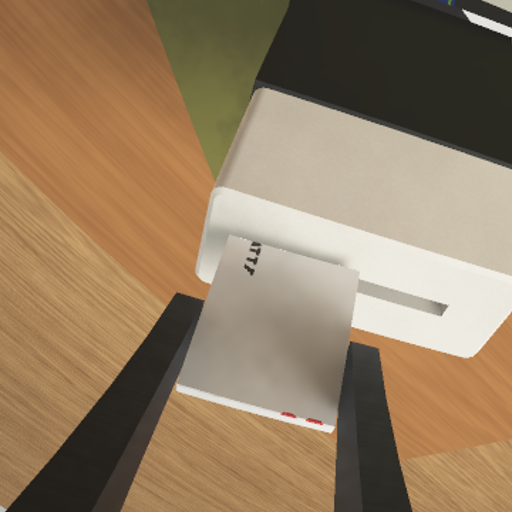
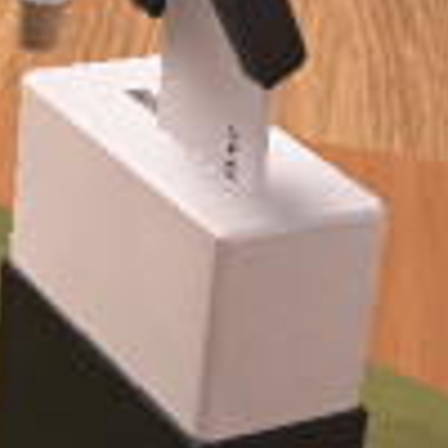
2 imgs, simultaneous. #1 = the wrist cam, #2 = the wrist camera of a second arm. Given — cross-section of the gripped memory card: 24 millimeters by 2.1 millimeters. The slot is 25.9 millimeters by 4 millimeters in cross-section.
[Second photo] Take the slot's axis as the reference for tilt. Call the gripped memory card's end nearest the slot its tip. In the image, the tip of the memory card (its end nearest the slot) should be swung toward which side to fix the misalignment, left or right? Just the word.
left

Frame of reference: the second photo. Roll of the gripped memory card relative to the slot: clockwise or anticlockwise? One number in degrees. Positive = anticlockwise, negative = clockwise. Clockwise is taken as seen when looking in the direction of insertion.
2

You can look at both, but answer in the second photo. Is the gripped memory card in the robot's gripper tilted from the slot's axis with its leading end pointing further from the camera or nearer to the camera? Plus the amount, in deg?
further, 1°

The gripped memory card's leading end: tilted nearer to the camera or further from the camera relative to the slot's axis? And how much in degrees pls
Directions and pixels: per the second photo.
further, 1°

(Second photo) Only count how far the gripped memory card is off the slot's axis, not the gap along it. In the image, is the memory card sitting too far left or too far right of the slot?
Right

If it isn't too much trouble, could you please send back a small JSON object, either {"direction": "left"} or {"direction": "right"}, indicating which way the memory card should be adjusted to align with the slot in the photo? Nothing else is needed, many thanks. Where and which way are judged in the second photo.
{"direction": "left"}

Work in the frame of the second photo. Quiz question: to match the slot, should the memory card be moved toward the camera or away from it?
Away from it

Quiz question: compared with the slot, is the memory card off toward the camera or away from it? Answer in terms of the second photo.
Toward it

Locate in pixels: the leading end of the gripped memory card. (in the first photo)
(293,256)

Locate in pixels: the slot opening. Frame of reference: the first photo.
(382,292)

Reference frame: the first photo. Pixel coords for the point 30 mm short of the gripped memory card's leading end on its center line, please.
(257,399)

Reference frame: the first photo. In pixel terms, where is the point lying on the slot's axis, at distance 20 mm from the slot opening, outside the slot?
(370,382)

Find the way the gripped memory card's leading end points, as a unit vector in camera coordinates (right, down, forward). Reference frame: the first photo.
[0.13, -0.64, 0.76]

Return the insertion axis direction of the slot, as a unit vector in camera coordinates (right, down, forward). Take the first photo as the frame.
[0.14, -0.66, 0.73]

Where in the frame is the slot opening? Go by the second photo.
(176,121)

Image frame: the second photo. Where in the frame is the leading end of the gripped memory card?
(208,158)

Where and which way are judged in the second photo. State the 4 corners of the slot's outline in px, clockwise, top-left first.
(122,90), (145,88), (234,154), (210,157)

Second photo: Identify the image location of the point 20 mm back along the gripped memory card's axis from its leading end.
(219,23)

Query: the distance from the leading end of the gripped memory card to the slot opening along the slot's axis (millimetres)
2.7 mm

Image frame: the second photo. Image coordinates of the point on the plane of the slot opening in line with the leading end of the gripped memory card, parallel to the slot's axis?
(206,176)

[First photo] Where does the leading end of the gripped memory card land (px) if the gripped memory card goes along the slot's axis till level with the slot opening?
(296,245)

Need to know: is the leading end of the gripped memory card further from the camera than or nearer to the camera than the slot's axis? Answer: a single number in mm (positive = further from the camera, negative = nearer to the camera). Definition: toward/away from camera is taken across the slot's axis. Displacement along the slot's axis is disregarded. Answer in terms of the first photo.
-8.8

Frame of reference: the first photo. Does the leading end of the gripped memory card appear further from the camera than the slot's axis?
no
